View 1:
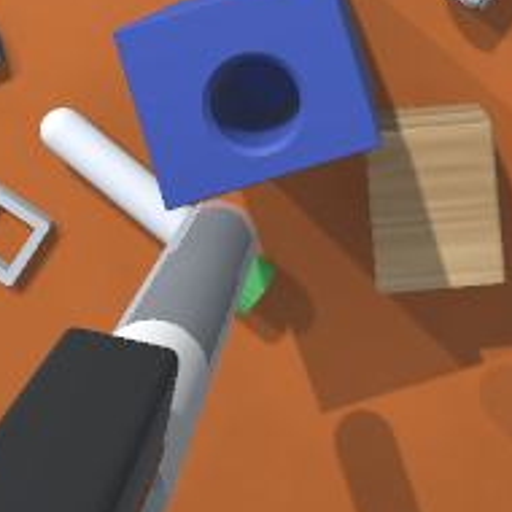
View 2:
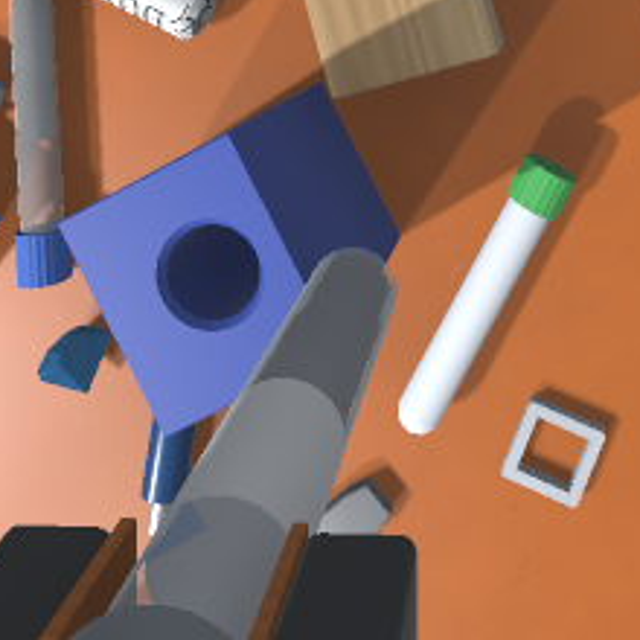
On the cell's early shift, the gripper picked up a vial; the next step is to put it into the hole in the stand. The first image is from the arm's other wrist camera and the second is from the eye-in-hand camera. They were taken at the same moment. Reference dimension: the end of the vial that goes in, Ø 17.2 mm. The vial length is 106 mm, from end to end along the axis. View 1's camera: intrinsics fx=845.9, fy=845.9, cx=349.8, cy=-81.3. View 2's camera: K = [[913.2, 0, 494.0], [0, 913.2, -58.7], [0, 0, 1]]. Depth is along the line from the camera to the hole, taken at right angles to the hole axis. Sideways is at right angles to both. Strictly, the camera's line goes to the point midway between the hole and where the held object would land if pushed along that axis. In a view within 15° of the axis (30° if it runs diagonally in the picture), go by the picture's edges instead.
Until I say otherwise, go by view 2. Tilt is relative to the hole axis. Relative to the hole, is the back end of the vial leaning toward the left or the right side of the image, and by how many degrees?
Toward the right side, 2 degrees
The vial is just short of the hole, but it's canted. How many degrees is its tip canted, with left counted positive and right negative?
+2°
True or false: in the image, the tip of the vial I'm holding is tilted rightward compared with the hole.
False
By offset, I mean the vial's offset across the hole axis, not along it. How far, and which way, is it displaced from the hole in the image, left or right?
29.4 mm right
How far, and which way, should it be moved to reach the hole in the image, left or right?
29.4 mm left
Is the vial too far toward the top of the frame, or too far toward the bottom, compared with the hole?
Too far toward the bottom
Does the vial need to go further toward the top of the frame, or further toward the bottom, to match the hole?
Further toward the top
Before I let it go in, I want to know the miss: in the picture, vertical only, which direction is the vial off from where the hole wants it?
Down
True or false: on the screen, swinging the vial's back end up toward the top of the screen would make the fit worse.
False
